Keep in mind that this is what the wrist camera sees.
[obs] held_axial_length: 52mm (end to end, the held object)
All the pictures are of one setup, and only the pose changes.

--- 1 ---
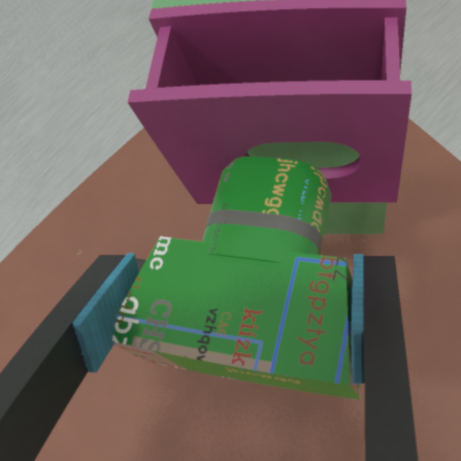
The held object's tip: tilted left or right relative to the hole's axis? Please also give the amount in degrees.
right, 10°
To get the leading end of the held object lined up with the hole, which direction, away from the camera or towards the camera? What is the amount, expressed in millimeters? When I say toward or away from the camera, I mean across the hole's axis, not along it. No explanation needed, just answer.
towards, 4.4 mm
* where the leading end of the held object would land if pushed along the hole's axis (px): [278, 167]
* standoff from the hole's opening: 2.4 mm

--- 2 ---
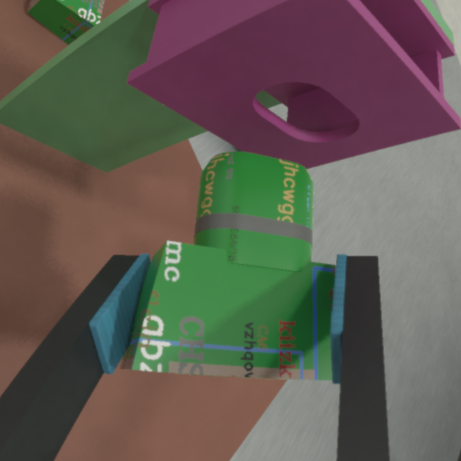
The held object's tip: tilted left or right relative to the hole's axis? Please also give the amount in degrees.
left, 1°
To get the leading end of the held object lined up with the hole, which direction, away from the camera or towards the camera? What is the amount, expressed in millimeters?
towards, 9.6 mm
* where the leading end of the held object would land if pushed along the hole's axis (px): [262, 129]
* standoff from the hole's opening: 11.6 mm

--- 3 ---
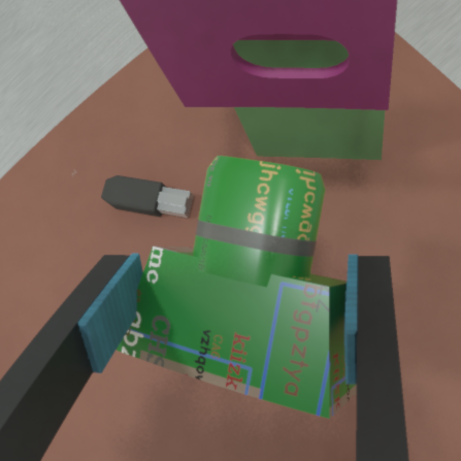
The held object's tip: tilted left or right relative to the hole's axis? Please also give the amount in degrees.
right, 5°
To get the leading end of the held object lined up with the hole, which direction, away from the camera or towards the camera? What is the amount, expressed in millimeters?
towards, 6.2 mm
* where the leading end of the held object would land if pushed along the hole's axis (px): [279, 69]
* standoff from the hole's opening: 27.2 mm

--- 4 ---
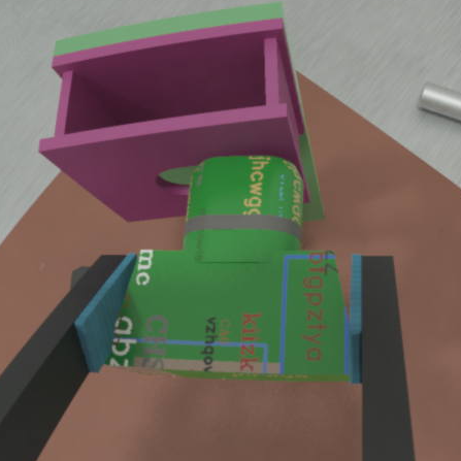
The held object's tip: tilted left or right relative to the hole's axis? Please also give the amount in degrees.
right, 6°
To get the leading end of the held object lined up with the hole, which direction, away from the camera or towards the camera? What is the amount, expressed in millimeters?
away, 8.9 mm
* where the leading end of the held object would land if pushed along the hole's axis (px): [248, 166]
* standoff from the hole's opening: 1.7 mm

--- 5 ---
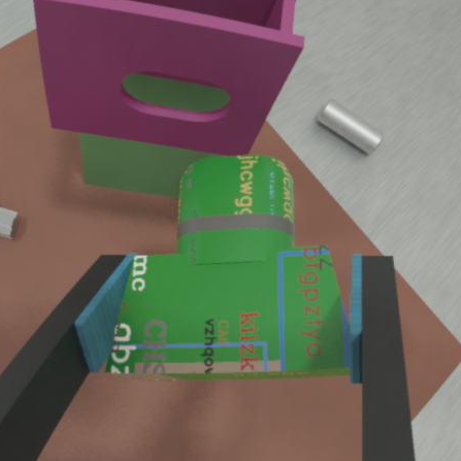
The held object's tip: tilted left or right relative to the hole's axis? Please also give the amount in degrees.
left, 3°
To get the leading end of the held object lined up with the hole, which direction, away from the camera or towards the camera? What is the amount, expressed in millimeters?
towards, 5.6 mm
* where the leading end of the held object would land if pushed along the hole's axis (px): [242, 118]
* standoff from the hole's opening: 16.4 mm
